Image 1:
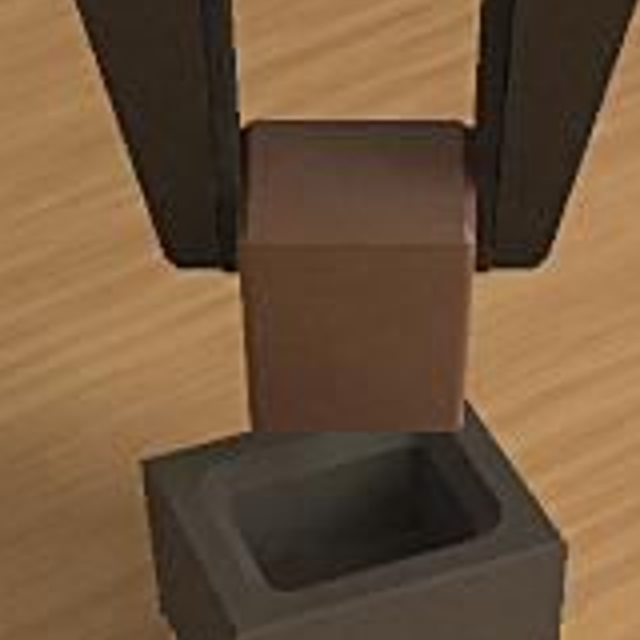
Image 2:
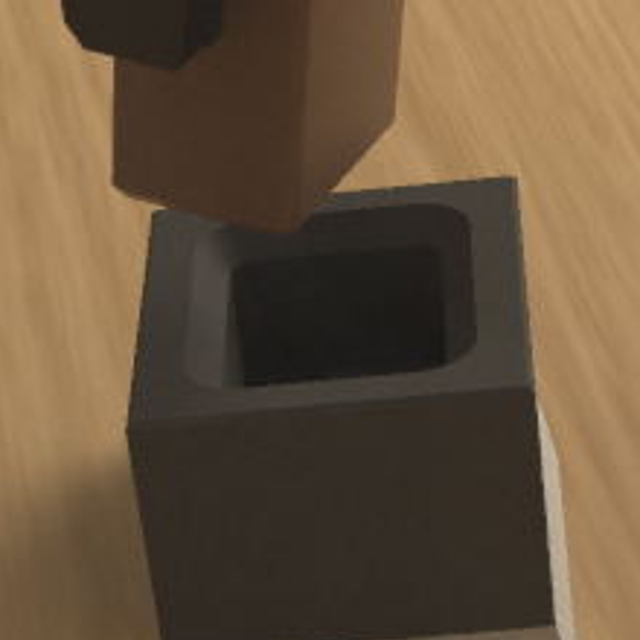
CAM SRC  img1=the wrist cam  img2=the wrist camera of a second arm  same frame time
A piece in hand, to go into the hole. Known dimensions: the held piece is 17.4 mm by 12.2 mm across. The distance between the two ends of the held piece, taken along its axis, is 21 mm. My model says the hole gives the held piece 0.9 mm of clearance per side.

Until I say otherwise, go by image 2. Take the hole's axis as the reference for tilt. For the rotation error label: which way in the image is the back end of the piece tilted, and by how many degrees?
Right, 9.6°
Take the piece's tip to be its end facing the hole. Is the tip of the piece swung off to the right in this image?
No.
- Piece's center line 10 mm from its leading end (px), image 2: [263, 12]
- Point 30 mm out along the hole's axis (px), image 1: [341, 154]
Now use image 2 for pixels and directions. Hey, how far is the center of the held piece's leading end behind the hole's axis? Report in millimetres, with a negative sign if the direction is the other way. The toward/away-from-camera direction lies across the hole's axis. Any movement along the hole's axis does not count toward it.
2.6
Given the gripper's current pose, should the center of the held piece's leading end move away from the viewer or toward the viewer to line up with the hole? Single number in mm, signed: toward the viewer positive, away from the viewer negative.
2.6
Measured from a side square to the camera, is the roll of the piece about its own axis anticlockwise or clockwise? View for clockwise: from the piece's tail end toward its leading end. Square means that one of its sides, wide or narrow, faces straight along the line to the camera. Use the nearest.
Clockwise
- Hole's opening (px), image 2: [331, 292]
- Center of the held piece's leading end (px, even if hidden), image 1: [356, 383]
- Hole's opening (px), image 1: [349, 498]
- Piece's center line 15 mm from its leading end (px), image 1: [356, 234]
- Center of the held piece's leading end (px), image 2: [255, 163]
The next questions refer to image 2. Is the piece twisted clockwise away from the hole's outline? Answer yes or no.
Yes
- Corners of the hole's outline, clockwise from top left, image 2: [226, 235], [439, 214], [444, 353], [215, 375]
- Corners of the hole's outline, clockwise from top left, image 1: [216, 477], [421, 422], [485, 519], [273, 579]
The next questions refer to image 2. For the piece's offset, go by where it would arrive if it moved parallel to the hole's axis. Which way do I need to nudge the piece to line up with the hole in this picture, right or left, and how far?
Right, 3.6 mm
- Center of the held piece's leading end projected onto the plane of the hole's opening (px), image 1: [357, 464]
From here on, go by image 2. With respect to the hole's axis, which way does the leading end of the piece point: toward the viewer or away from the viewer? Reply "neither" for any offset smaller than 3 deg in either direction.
Away
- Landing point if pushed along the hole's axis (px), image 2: [271, 281]
